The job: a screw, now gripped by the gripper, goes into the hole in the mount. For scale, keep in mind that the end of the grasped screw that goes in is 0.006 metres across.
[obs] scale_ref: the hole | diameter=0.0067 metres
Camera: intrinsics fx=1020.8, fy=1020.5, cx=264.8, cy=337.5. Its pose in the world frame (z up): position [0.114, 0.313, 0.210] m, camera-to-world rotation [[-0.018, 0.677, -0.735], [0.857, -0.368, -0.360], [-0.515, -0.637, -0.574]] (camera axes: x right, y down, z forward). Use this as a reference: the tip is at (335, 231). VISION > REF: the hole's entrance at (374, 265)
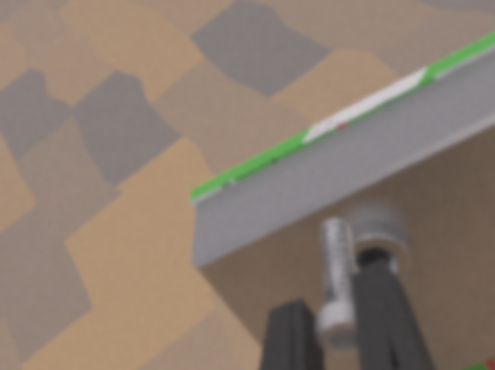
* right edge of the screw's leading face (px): (351, 229)
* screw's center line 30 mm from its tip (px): (344, 338)
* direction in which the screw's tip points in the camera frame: [0.00, -0.67, 0.74]
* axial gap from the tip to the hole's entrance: 2 mm
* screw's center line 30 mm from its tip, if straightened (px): (344, 338)
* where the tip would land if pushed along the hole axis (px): (334, 224)
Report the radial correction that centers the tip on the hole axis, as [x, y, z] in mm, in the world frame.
[0.0, 1.9, -12.5]
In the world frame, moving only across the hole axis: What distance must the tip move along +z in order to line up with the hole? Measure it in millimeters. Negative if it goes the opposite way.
-13
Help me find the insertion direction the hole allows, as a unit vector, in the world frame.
[-1.00, -0.02, 0.00]
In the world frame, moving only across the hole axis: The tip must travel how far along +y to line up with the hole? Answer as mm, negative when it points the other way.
2
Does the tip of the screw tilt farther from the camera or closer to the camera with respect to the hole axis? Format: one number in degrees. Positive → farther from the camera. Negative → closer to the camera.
0.0
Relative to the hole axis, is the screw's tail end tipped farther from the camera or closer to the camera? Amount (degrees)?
0.0°
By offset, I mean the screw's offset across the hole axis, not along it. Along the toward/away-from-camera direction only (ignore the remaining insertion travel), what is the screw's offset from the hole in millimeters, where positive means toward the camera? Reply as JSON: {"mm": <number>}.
{"mm": 11}
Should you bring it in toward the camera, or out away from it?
Out away from it
